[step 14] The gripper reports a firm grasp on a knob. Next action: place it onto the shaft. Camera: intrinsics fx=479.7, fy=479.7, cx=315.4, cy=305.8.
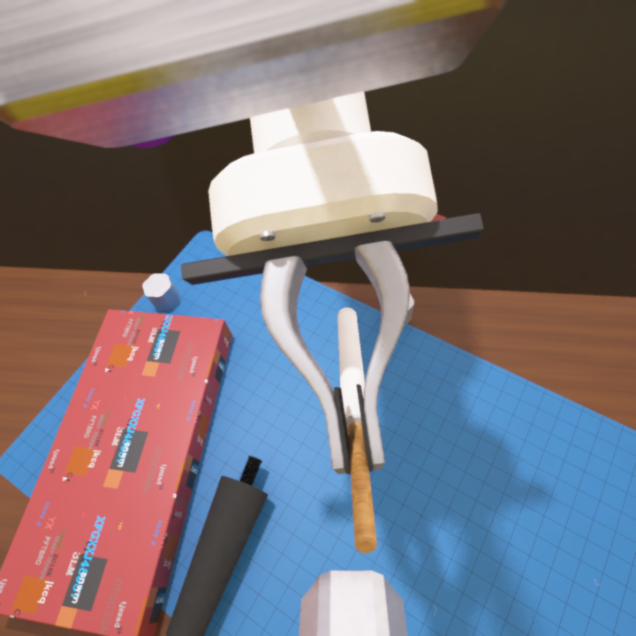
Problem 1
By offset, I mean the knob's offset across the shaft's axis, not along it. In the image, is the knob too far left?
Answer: Yes
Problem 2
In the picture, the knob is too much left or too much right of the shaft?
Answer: Too much left
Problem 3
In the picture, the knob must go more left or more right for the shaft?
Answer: More right
